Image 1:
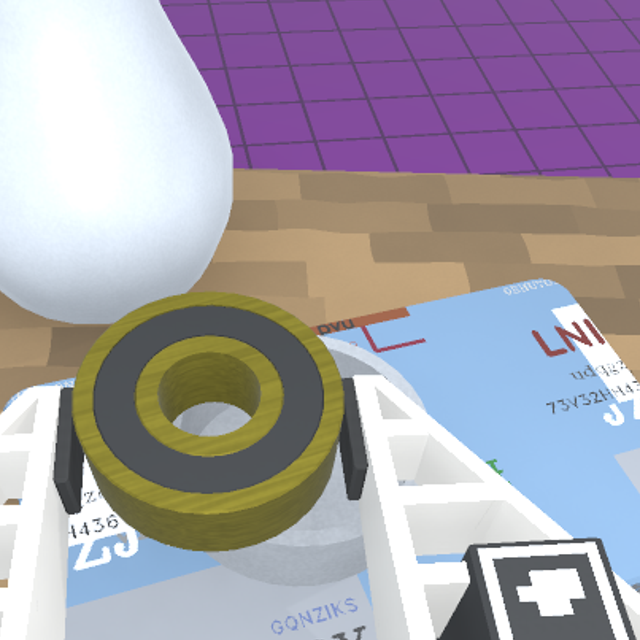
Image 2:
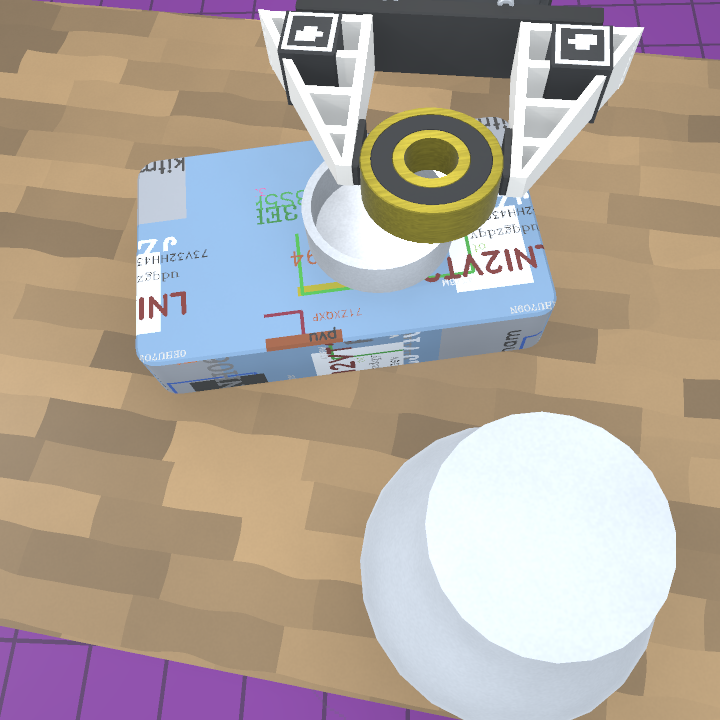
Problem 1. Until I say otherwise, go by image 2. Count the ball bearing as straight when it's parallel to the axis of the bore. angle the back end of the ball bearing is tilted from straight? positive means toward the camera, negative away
-5°

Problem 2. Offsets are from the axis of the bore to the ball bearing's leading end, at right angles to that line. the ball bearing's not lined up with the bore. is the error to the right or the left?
to the right

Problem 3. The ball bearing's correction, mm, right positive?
-15 mm

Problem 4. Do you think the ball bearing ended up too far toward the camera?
No

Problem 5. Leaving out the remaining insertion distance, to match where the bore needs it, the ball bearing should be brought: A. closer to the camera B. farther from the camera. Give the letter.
A
